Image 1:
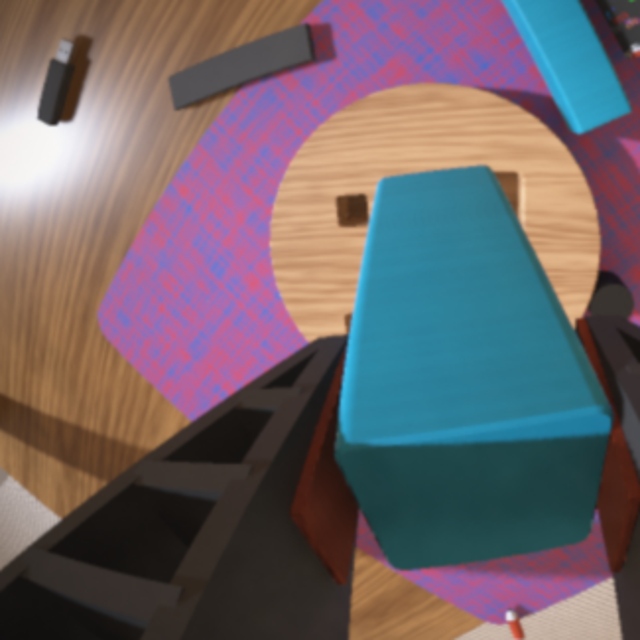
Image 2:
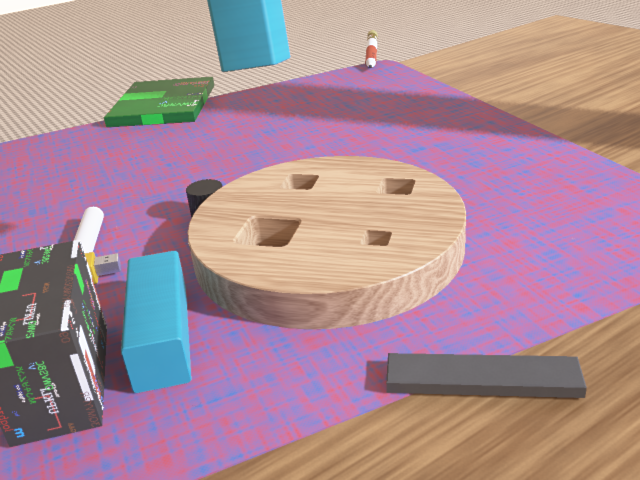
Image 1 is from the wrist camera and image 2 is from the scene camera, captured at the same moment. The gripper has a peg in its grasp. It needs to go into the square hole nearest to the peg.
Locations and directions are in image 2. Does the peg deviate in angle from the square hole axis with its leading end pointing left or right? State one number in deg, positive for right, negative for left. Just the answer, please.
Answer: 2.8
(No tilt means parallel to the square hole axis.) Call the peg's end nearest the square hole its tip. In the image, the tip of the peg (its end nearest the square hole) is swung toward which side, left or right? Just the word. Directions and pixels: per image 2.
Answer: right
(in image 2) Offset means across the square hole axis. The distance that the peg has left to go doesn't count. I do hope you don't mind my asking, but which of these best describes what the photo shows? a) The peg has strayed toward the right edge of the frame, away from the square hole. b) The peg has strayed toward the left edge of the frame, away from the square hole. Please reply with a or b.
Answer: a
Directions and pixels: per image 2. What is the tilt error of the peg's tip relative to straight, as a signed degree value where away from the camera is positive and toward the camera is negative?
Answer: -11.6°
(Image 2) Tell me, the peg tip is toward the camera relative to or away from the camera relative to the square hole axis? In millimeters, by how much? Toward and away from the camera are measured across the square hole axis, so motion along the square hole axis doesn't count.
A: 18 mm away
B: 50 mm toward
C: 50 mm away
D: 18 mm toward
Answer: D
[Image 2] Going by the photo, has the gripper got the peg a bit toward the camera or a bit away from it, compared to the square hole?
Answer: A bit toward the camera, 18 mm.
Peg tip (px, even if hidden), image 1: (440, 222)
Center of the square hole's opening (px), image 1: (488, 205)
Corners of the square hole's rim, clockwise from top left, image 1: (453, 172), (522, 172), (521, 237), (455, 238)
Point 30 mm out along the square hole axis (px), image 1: (489, 223)
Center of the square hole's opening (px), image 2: (267, 230)
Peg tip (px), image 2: (256, 65)
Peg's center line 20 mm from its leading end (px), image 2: (247, 14)
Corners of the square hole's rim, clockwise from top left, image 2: (251, 215), (301, 218), (285, 246), (232, 242)
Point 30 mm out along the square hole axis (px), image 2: (260, 176)
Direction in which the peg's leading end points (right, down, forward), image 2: [0.16, 0.93, 0.33]
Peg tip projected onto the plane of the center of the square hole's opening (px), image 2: (281, 247)
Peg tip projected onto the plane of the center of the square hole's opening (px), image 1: (457, 170)
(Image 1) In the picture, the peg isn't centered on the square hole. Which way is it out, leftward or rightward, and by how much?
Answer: Leftward, 12 mm
